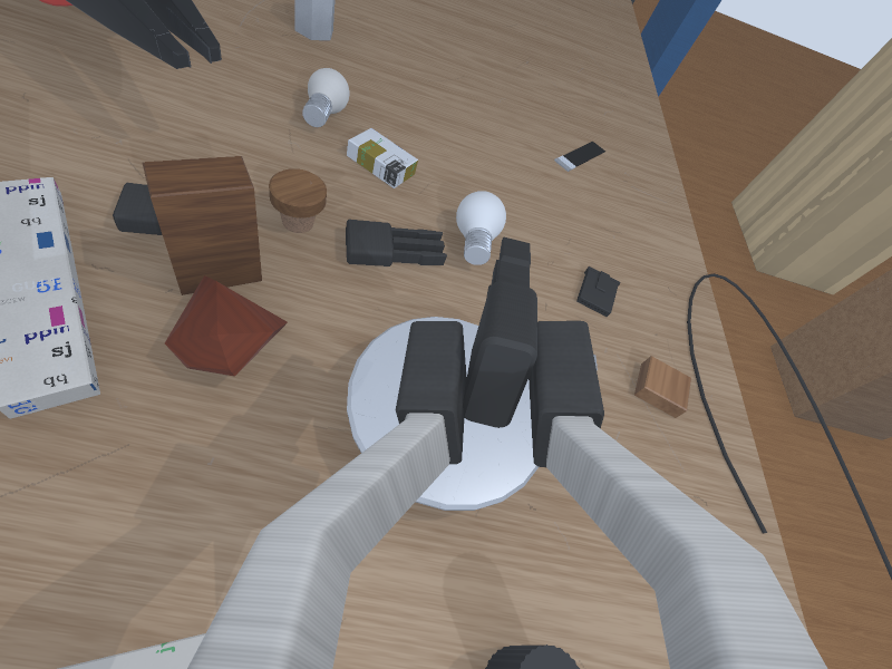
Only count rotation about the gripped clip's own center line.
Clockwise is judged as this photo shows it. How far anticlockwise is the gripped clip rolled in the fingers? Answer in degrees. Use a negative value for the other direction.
-14
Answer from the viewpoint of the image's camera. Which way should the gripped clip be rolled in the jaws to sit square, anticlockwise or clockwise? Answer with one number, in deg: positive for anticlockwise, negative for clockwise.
14
